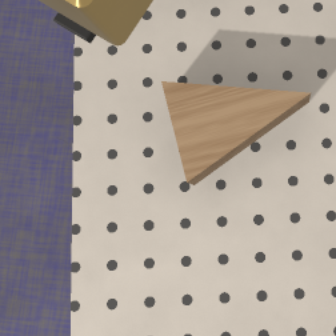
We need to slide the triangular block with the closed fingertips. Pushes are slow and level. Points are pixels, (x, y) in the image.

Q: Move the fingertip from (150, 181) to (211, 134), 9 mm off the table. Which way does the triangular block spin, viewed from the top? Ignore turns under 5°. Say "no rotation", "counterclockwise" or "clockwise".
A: no rotation

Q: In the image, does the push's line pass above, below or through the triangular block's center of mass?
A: Through it

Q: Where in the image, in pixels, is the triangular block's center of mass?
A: (222, 122)

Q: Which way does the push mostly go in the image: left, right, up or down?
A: right
